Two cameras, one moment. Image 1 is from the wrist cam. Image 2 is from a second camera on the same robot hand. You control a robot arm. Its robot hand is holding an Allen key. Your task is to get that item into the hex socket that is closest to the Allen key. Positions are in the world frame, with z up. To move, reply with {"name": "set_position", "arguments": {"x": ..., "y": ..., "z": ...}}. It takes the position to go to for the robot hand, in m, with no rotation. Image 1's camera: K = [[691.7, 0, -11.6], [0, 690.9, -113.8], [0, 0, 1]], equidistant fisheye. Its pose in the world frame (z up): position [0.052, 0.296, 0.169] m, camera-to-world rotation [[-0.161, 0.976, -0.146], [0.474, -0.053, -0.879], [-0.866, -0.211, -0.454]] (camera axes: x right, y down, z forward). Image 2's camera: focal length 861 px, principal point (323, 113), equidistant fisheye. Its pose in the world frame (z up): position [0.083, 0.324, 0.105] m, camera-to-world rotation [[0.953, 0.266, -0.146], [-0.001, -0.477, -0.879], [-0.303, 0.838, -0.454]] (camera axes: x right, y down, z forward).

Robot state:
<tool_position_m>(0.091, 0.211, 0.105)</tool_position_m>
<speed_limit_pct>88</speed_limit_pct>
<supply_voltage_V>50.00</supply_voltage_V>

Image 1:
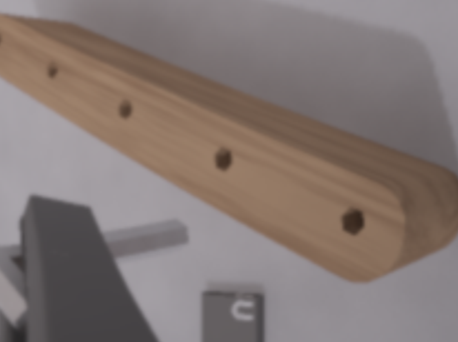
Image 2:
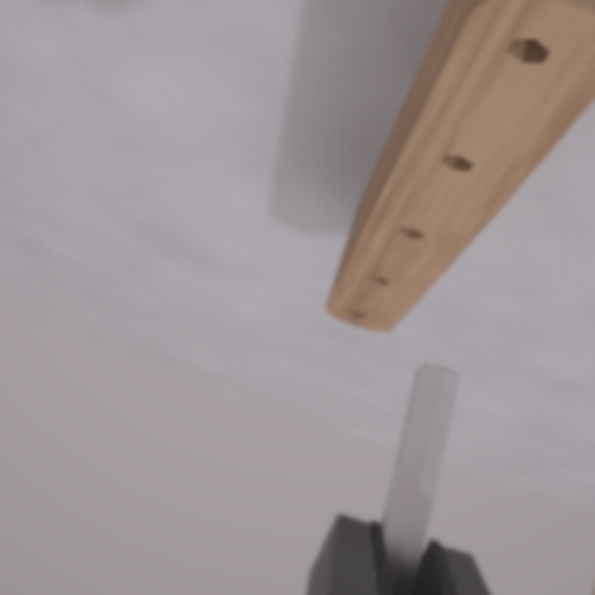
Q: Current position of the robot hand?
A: (0.091, 0.211, 0.105)

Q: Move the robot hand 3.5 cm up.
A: {"name": "set_position", "arguments": {"x": 0.091, "y": 0.211, "z": 0.140}}

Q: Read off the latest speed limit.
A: 88%

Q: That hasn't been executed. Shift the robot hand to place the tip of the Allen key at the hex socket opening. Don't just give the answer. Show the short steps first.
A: Now at (0.091, 0.211, 0.105)
Move by (0.001, 0.009, -0.044)
x: 0.091 + 0.001 = 0.092
y: 0.211 + 0.009 = 0.220
z: 0.105 - 0.044 = 0.061
Answer: {"name": "set_position", "arguments": {"x": 0.092, "y": 0.220, "z": 0.061}}
